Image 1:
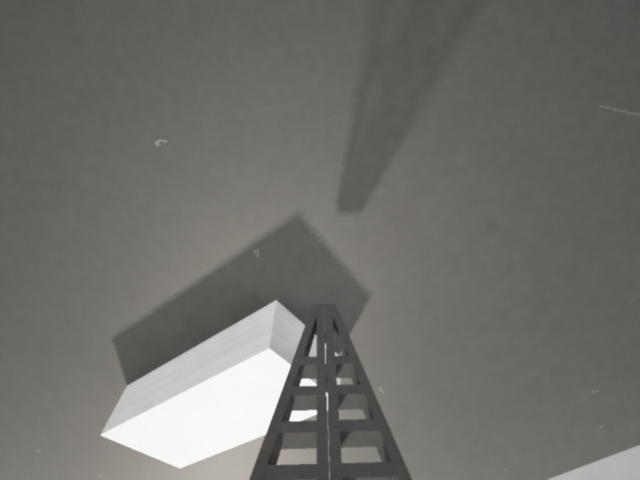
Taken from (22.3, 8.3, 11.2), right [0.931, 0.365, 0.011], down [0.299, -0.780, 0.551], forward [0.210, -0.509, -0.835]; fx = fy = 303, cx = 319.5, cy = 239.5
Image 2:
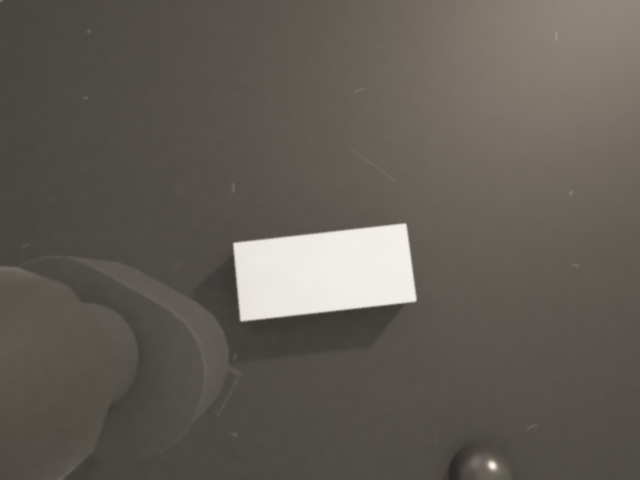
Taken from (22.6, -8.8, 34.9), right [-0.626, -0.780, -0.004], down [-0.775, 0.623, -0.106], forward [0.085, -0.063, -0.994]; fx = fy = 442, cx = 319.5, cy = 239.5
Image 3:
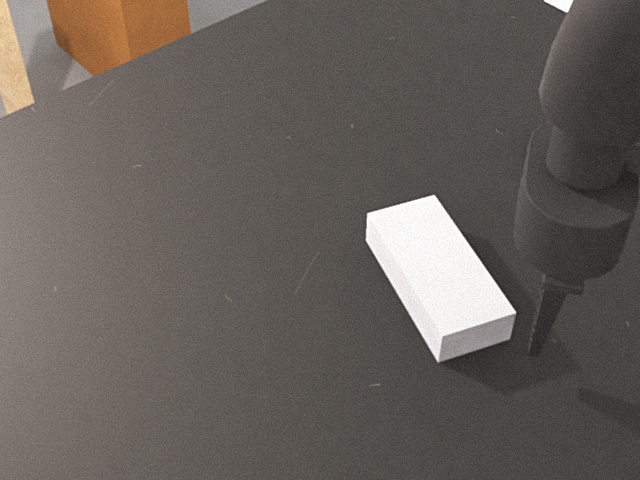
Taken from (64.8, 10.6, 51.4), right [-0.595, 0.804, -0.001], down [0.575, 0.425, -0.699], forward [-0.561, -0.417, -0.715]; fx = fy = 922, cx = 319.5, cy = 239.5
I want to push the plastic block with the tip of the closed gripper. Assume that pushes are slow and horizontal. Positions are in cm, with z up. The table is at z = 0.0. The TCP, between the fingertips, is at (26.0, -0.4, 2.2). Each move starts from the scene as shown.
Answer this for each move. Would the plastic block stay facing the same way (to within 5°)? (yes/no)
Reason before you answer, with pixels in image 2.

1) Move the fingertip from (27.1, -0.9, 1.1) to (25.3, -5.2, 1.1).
Center of mass: (324, 272)
Path: (203, 305) to (263, 289)
The line of the push goes through the center of mass.
That leaves almost no lever to turn it.
Answer: yes

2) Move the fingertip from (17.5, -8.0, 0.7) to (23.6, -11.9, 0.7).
Center of mass: (324, 272)
Path: (356, 346) to (345, 251)
Looking along the push, its line passes 1.8 cm right of the center of mass.
Pushing on the right turns it counterclockwise.
Answer: no

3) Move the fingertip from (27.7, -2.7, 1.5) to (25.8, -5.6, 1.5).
Center of mass: (324, 272)
Path: (216, 285) to (262, 280)
Looking along the push, its line passes 0.1 cm right of the center of mass.
That leaves almost no lever to turn it.
Answer: yes

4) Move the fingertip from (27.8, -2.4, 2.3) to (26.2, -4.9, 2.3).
Center of mass: (324, 272)
Path: (210, 285) to (250, 281)
Looking along the push, its line passes 0.1 cm right of the center of mass.
That leaves almost no lever to turn it.
Answer: yes
